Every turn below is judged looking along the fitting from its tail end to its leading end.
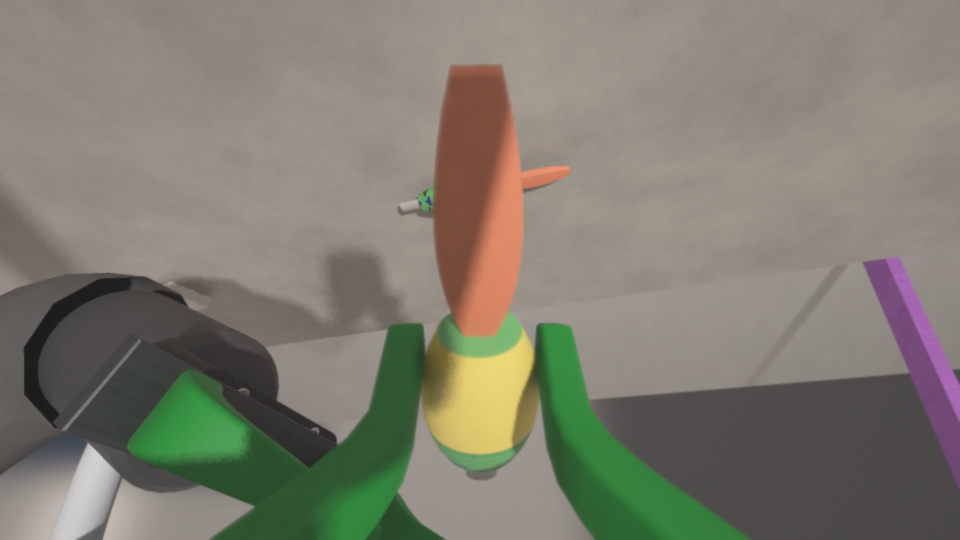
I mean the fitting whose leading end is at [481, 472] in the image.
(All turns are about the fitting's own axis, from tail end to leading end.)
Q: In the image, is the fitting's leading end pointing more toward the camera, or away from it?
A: away
